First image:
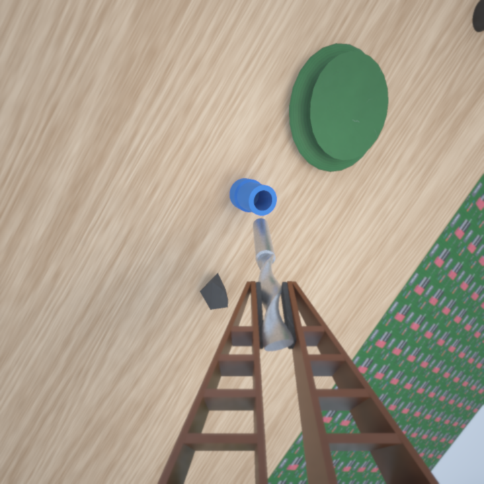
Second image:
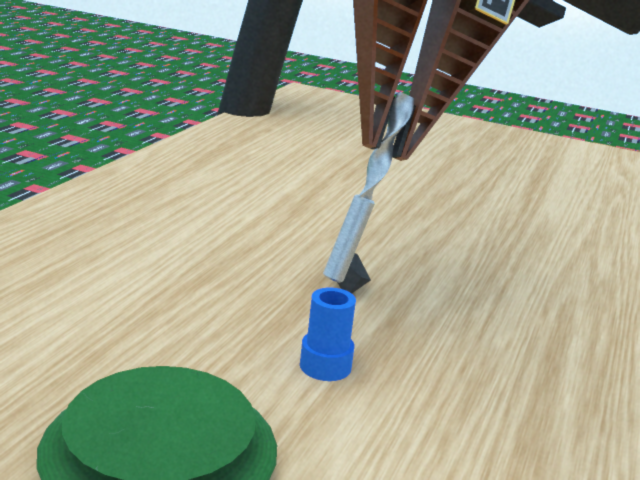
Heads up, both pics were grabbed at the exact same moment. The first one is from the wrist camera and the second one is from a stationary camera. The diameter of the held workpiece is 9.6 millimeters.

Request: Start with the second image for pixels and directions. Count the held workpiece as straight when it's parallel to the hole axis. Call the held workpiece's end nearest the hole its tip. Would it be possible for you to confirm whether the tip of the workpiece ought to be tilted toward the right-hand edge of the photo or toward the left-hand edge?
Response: It ought to be tilted toward the right-hand edge.

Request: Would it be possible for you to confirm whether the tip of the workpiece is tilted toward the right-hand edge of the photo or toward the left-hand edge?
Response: It is tilted toward the left-hand edge.

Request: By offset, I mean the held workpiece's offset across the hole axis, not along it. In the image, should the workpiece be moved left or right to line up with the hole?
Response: Right

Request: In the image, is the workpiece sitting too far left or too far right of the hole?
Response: Left

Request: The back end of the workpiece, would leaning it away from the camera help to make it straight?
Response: No

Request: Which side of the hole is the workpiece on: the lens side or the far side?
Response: the far side

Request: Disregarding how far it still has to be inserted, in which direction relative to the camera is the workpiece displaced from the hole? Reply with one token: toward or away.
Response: away

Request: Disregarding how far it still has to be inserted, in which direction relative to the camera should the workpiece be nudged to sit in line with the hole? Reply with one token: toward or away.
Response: toward
